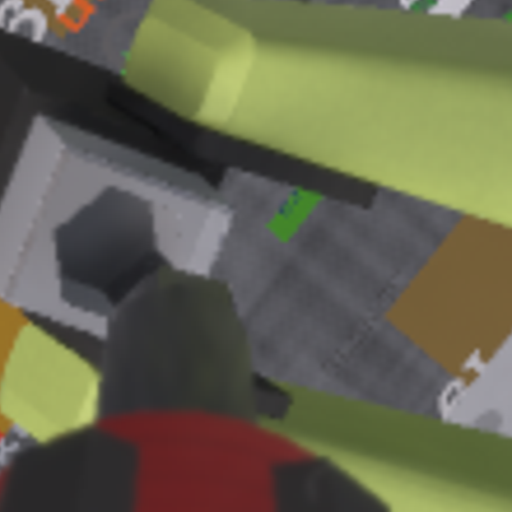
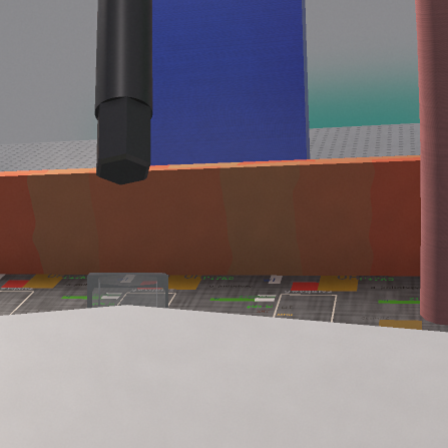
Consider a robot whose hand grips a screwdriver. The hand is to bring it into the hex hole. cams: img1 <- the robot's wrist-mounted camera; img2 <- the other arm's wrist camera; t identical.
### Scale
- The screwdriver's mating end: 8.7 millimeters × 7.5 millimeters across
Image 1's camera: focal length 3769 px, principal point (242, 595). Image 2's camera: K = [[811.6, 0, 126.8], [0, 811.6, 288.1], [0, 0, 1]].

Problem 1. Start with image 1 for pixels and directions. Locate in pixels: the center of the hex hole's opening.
(120, 256)
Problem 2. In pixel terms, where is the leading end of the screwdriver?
(177, 331)
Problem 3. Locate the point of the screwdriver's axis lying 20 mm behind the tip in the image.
(176, 388)
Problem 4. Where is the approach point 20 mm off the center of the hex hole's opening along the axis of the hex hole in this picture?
(179, 328)
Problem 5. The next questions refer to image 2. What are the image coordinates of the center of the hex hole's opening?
(128, 280)
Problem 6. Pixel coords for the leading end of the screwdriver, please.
(123, 172)
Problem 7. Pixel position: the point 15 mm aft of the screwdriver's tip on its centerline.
(124, 86)
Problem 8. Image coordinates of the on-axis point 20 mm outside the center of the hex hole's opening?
(129, 146)
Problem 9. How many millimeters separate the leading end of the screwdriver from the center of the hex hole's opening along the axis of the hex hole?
15.7 mm
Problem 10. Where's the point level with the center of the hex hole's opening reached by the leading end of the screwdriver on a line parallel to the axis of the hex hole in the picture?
(122, 278)
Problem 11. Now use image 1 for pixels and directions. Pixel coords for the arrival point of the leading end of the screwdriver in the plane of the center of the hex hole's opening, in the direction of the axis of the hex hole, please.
(131, 274)
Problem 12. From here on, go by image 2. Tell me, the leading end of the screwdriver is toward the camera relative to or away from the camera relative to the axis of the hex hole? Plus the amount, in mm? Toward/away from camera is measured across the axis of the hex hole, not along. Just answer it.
1.2 mm toward
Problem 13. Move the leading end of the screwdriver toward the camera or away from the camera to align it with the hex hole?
away
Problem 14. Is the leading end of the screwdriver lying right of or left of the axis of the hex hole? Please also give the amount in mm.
0.8 mm left
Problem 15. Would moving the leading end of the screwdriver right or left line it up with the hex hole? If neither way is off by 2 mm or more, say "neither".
neither
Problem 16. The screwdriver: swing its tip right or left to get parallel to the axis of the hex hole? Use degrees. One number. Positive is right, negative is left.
0
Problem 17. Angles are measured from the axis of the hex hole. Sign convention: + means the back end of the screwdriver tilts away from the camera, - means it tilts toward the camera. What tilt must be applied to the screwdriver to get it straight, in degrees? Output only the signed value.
-12
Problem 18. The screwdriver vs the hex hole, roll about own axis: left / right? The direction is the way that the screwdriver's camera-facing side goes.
right
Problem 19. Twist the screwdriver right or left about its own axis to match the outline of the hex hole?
left
